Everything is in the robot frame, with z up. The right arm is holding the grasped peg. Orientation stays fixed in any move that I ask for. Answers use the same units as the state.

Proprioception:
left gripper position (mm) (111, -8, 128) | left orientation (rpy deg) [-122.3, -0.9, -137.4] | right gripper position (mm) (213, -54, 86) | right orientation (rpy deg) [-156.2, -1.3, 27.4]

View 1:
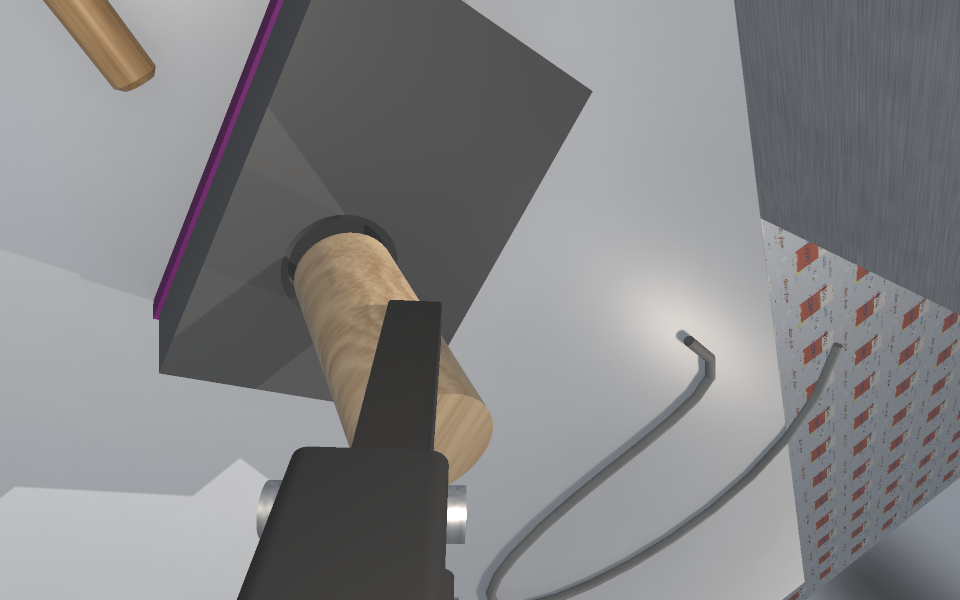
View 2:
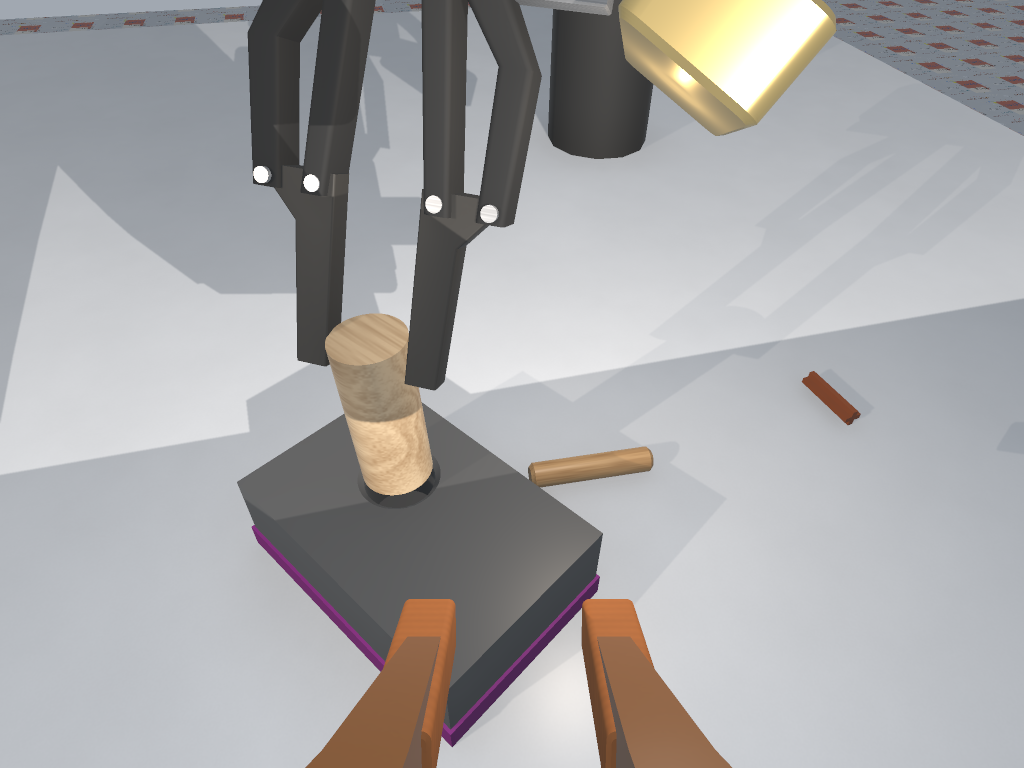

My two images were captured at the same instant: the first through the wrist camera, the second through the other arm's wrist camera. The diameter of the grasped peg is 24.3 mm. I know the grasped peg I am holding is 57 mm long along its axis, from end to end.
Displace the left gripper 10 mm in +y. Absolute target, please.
(111, 2, 128)
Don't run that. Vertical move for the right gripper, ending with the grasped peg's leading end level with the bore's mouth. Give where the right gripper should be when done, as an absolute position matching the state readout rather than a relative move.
(213, -54, 82)
